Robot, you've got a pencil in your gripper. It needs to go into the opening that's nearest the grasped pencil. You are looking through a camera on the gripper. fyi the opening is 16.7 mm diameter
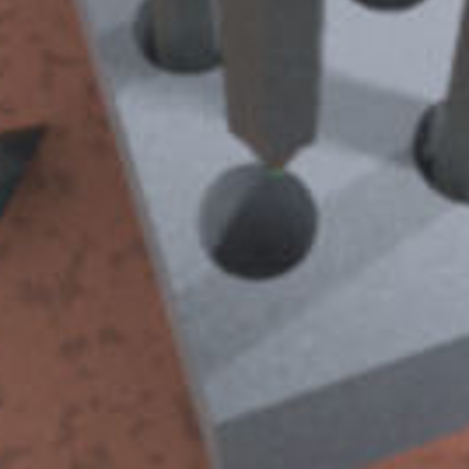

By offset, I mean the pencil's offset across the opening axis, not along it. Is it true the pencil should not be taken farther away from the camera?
No
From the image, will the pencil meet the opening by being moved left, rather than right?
Yes
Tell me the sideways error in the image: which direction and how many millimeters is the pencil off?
Right, 2.5 mm
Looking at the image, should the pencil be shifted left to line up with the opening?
Yes
